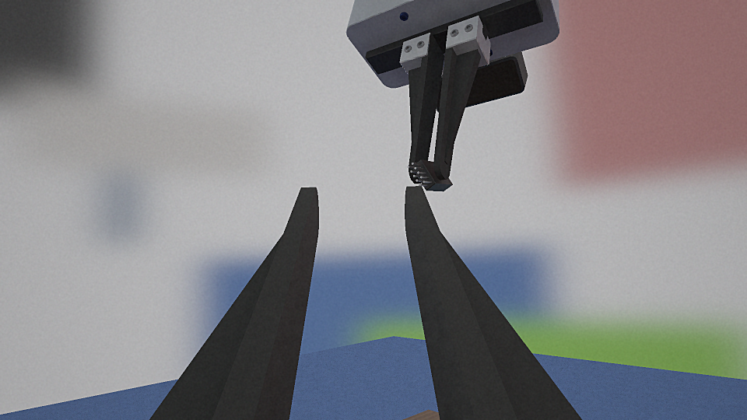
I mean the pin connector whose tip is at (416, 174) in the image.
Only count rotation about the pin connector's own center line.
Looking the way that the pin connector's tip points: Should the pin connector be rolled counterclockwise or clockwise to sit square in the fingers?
counterclockwise
